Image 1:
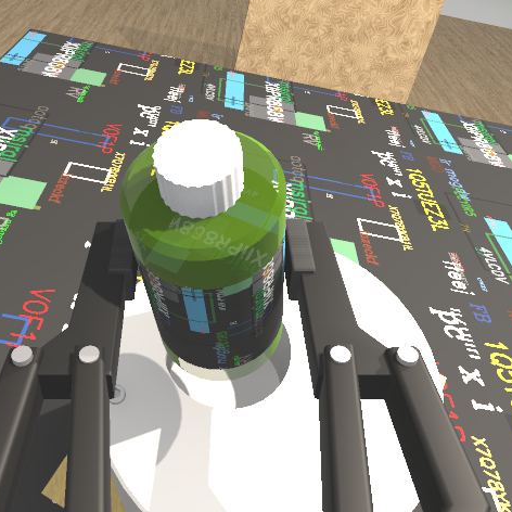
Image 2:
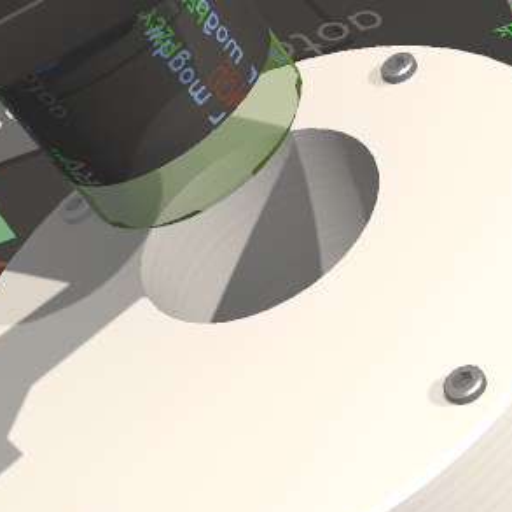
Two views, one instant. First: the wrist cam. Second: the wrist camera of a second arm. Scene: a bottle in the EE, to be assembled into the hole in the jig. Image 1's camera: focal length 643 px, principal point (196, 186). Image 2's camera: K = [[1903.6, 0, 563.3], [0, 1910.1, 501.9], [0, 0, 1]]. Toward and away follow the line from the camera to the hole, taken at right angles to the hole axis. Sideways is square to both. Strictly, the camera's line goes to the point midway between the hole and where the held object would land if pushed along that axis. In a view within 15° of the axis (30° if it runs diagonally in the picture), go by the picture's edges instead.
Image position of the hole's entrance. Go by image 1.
(227, 346)
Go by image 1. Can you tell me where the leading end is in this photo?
(221, 323)
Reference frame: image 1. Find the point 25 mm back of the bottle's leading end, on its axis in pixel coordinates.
(215, 287)
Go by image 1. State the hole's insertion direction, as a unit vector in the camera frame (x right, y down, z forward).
[0.00, 0.65, 0.76]
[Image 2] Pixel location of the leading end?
(201, 146)
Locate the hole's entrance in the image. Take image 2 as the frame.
(258, 222)
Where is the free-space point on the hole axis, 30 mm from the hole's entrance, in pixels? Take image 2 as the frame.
(170, 91)
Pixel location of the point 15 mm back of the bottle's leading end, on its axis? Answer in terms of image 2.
(149, 78)
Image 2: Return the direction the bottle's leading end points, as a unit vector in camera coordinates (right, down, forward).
[0.43, 0.60, 0.67]
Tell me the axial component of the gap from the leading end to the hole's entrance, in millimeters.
16.9 mm
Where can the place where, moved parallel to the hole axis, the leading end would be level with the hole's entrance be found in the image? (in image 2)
(249, 217)
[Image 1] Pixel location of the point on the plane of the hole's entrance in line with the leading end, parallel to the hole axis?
(219, 346)
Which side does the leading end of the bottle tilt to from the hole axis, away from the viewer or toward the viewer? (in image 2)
Toward
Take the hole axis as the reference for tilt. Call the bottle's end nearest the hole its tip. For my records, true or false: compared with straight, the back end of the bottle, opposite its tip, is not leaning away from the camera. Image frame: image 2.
False
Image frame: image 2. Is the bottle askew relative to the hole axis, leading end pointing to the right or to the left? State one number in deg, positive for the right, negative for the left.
3
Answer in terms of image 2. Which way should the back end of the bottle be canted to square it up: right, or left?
It should be canted right.
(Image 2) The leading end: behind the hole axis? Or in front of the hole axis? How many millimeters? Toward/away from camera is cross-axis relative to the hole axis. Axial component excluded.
Behind, 2.6 mm
